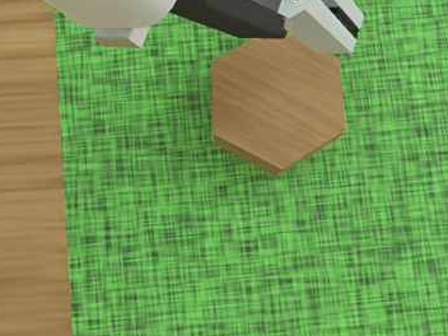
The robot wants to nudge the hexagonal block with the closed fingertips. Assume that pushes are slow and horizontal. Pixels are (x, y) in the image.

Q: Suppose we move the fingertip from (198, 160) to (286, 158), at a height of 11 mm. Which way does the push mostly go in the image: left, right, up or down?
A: right

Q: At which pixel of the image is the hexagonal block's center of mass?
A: (275, 101)

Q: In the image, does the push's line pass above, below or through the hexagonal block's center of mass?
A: Below it

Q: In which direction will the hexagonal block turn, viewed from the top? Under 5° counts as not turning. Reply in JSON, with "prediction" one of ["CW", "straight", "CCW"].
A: {"prediction": "CCW"}
